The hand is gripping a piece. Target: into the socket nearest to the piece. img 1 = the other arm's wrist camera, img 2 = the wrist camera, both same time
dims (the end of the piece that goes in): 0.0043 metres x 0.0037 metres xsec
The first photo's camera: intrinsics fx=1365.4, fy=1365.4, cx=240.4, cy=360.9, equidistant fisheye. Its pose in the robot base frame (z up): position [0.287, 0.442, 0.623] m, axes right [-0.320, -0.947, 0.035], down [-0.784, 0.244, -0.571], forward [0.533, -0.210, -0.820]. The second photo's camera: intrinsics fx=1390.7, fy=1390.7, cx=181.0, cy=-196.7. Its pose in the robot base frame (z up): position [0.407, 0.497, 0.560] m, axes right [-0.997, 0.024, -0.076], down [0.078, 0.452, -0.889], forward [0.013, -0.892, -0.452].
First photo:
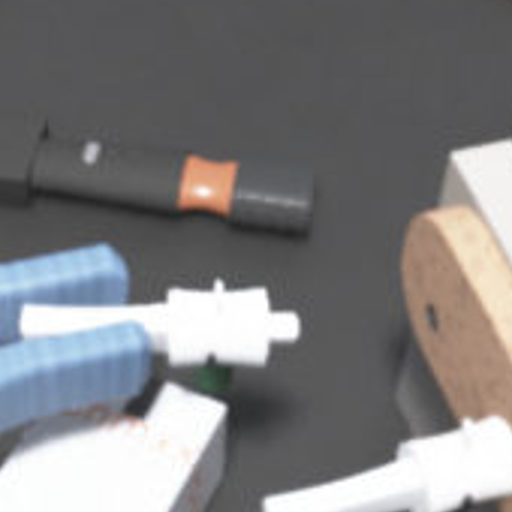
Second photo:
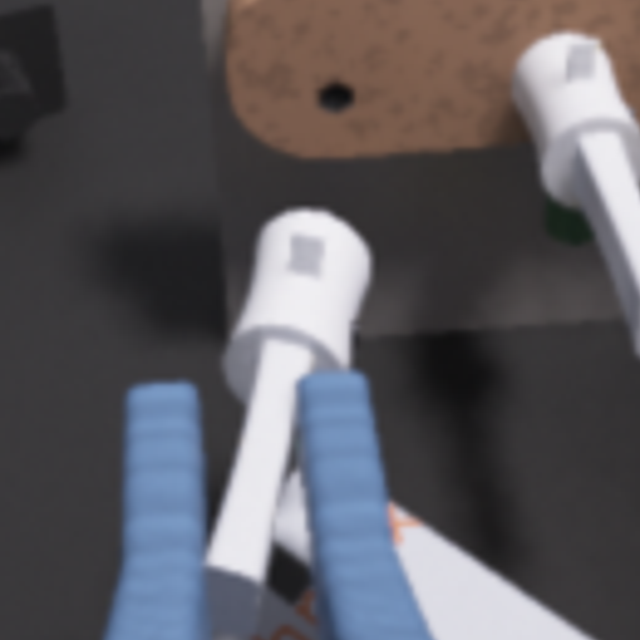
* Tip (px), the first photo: (295, 328)
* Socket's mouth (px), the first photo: (432, 318)
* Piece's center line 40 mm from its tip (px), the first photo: (31, 330)
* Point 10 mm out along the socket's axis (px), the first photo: (372, 333)
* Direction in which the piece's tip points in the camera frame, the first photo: [1.00, -0.01, 0.05]
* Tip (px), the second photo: (321, 227)
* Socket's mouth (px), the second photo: (335, 97)
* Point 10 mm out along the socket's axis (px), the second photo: (346, 156)
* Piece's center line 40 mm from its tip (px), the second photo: (231, 592)
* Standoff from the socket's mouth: 21.2 mm
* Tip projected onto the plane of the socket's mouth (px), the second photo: (300, 95)
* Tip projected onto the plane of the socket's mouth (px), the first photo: (422, 295)
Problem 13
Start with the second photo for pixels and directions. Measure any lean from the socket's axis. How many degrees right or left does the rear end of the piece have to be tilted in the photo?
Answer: 16° right.
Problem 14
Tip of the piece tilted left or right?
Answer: Right
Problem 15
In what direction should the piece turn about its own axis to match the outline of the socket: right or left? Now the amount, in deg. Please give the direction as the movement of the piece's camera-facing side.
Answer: Unclear from this view: probably between 15° left and 23° right. I'd look again from closer, or from another side.
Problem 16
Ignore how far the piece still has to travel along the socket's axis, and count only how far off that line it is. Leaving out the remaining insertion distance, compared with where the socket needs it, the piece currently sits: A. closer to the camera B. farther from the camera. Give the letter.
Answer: A
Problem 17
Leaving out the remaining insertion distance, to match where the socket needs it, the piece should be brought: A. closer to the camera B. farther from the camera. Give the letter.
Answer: B
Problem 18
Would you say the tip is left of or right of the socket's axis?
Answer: Left
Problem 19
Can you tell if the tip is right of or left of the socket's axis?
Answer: Left
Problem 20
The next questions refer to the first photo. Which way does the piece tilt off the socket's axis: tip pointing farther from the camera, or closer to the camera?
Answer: Closer
